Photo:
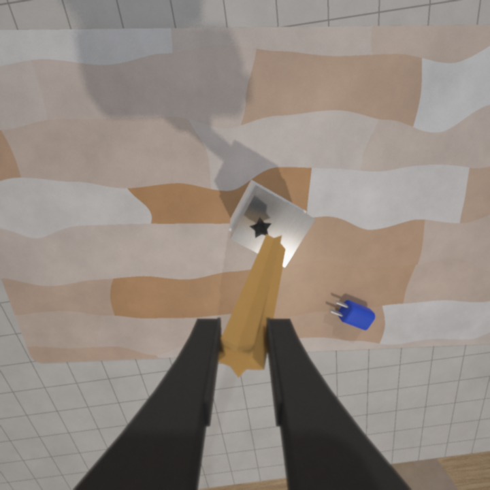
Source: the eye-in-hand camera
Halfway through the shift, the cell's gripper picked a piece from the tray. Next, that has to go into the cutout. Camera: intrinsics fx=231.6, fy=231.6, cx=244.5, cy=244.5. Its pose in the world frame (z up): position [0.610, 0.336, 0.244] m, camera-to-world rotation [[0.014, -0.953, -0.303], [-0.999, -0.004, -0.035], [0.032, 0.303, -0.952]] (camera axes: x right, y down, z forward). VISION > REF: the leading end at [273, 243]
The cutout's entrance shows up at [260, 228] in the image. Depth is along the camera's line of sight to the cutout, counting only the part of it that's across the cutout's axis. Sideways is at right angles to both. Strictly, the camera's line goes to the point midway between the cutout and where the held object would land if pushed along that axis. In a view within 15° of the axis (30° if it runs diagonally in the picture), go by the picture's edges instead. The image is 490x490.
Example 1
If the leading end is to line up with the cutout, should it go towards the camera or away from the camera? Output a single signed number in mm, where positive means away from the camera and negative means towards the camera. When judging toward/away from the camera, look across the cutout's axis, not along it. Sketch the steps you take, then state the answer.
Leading end at [273, 243], cutout at [260, 228]
Gap along the axis ≈ 26.3 mm
Pushed straight in, it lands at [268, 233]
Its miss has a component of 7.6 px away from the camera
Scale that way ≈ 1.33 px/mm
Offset = 7.6 / 1.33 = 5.7 mm
Answer: -5.7

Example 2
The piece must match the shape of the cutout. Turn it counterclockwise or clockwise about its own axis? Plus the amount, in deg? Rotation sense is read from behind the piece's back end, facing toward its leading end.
29° clockwise

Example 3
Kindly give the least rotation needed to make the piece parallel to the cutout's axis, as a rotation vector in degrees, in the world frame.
[15, 6, 0]

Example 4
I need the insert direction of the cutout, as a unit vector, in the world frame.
[0.00, 0.00, -1.00]

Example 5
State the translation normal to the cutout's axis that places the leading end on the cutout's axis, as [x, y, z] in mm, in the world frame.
[3.6, 5.6, 0.0]

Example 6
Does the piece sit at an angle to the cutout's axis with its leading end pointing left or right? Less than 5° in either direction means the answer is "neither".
Right

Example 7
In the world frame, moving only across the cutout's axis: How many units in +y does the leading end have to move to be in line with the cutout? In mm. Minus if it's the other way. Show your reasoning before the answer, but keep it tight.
Move right ≈ -3.5 mm, along [0.44, -0.90, 0.00]
Move away from the camera ≈ -5.7 mm, along [-0.90, -0.44, 0.00]
y: -3.5 × -0.9 + -5.7 × -0.44 = 5.7 mm
Answer: 5.7

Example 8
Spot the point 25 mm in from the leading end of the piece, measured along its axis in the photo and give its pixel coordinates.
[268, 262]

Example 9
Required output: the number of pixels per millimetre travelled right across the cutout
1.4

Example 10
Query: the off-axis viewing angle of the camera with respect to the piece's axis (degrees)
23

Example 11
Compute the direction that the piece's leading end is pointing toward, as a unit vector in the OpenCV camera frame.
[0.23, -0.38, 0.89]

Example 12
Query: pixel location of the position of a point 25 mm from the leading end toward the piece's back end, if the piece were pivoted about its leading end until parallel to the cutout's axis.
[281, 258]

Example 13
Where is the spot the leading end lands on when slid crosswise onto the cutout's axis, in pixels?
[265, 238]
